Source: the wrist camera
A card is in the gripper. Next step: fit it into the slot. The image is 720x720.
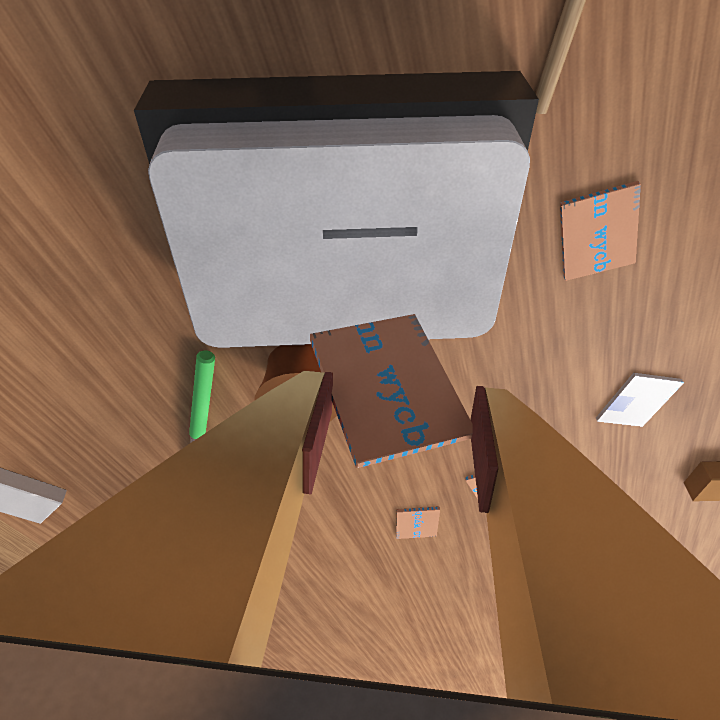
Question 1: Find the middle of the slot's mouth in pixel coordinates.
(370, 232)

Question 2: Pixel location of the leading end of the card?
(363, 326)

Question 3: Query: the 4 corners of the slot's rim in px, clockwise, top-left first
(322, 230), (417, 226), (417, 235), (323, 239)

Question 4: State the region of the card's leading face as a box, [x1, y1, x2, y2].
[309, 313, 414, 339]

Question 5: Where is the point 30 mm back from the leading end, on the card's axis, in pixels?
(414, 441)

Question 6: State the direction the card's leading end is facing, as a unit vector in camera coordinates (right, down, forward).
[-0.32, -0.75, 0.58]

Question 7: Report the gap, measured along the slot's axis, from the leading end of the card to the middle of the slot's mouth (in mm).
35 mm

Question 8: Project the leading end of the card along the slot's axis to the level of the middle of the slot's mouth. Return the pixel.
(355, 234)

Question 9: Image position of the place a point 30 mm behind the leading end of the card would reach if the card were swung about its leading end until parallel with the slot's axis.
(371, 438)

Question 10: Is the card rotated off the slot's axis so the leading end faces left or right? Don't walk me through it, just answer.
Left

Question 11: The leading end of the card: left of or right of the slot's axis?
Left

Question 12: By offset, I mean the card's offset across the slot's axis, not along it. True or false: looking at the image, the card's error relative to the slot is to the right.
False

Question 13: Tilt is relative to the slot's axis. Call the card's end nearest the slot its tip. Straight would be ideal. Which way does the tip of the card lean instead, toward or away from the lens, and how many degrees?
Toward the lens, 8°

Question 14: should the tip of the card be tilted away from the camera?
yes

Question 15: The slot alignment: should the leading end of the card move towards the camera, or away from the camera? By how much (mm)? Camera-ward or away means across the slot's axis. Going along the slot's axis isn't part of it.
0 mm

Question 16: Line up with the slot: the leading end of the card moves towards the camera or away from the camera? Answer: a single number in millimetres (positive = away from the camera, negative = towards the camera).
0

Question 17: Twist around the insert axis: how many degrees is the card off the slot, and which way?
4°, clockwise

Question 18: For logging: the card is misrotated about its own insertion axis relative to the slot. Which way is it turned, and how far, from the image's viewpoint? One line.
clockwise 4 degrees
